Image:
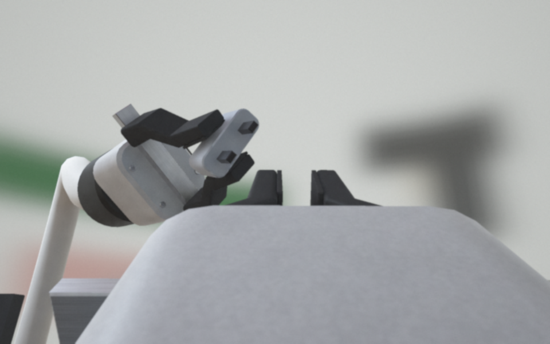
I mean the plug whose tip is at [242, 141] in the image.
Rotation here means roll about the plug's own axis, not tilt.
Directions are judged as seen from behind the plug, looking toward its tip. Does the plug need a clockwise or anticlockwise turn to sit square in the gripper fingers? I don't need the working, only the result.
anticlockwise
